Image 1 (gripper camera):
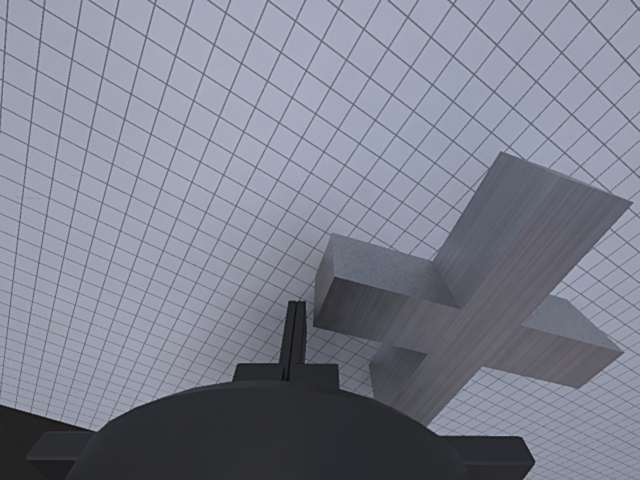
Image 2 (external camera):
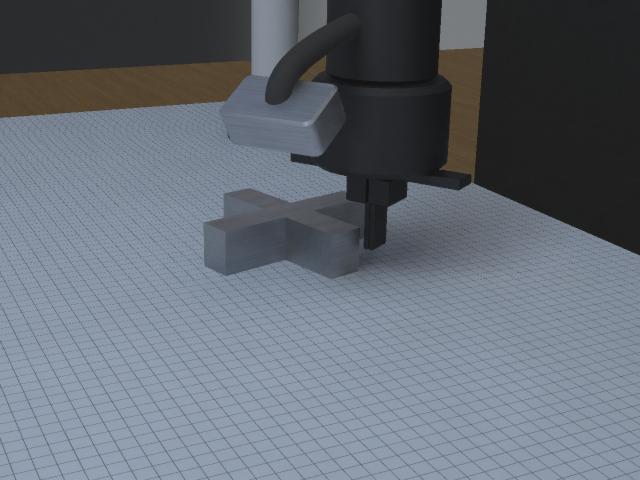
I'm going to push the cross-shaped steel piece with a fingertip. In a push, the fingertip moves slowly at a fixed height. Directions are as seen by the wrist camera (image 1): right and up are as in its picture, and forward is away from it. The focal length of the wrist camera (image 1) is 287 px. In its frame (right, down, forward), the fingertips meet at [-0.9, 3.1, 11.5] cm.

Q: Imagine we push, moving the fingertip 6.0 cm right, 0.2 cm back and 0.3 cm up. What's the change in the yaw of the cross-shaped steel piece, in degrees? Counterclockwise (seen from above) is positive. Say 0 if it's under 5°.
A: -12
